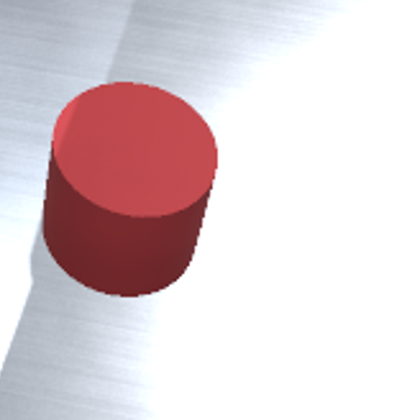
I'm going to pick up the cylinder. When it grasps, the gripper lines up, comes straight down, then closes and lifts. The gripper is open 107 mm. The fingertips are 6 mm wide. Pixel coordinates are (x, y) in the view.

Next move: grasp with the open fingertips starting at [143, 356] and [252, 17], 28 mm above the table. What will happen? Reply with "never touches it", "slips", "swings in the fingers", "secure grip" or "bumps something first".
slips
